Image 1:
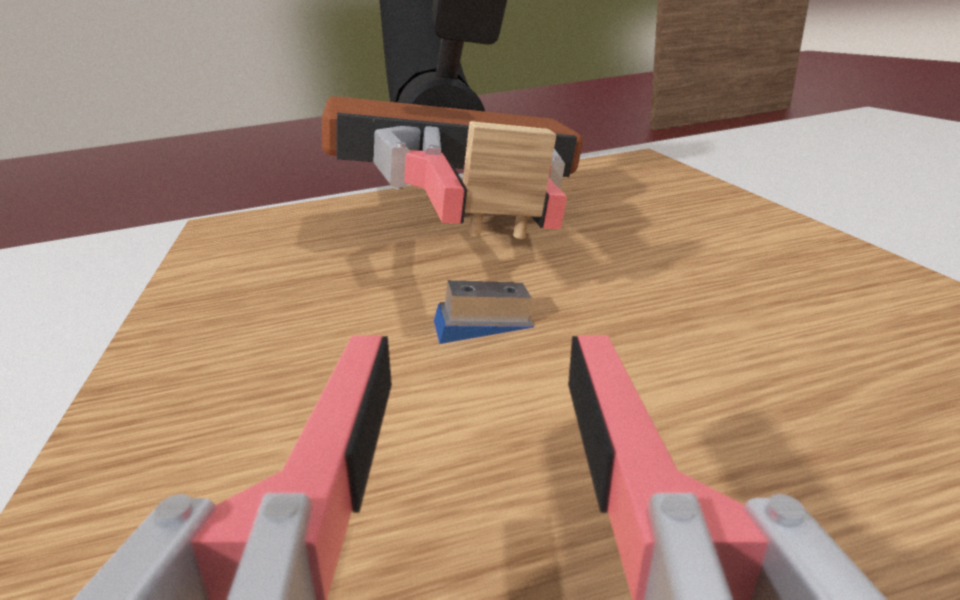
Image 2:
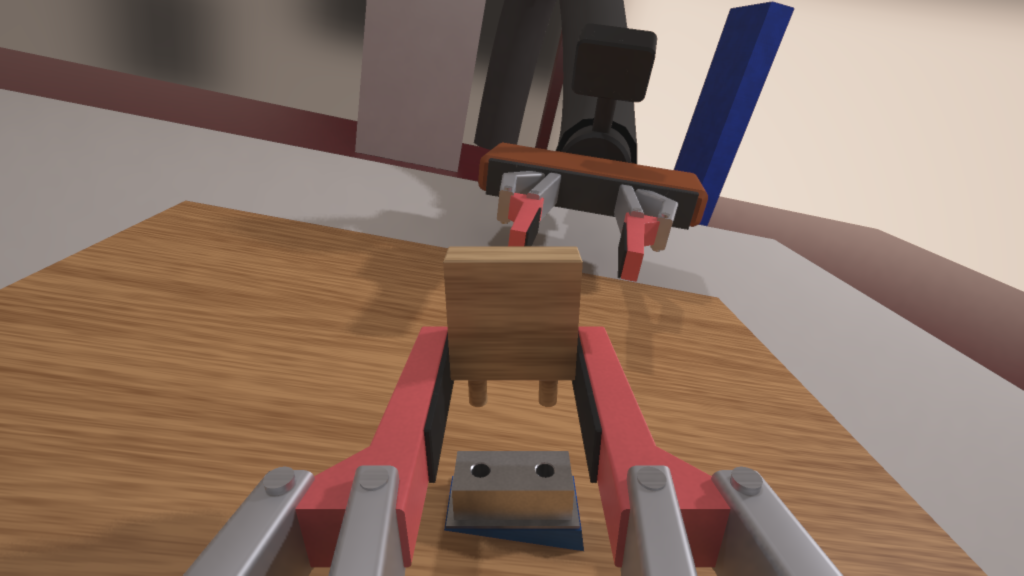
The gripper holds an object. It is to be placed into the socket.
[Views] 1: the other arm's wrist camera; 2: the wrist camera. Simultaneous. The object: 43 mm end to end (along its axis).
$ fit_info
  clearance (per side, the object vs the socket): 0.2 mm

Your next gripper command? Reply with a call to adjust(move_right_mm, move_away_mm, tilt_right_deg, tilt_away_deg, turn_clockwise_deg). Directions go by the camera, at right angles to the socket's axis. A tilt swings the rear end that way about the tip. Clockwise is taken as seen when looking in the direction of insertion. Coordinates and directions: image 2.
adjust(0.0, 0.0, 0, 0, 0)
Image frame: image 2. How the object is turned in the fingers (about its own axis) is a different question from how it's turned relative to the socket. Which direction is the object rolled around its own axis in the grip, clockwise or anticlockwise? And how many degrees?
0°
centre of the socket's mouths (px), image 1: (489, 289)
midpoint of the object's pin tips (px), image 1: (497, 236)
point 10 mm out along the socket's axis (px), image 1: (492, 267)
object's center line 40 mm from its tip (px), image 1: (511, 135)
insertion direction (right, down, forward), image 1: [-0.12, 0.89, 0.44]
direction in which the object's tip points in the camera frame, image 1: [-0.12, 0.89, 0.44]
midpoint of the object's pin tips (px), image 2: (512, 403)
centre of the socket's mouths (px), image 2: (512, 469)
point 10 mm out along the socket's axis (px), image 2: (512, 443)
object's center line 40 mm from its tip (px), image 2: (512, 264)
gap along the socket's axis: 2.39 cm
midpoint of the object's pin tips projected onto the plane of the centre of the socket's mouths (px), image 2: (512, 469)
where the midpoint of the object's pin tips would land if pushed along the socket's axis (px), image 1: (489, 289)
